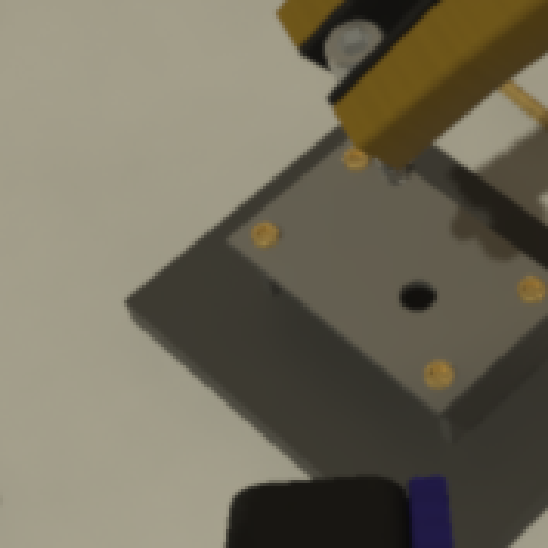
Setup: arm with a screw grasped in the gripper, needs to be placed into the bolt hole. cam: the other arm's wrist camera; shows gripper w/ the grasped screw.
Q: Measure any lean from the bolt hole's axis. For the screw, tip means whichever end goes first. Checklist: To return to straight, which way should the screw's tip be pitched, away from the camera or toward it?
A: The tip should be pitched 2° toward the camera.
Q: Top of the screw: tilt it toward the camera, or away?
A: Away
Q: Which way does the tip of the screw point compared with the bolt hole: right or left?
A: Right
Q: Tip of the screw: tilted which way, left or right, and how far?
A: 5° to the right
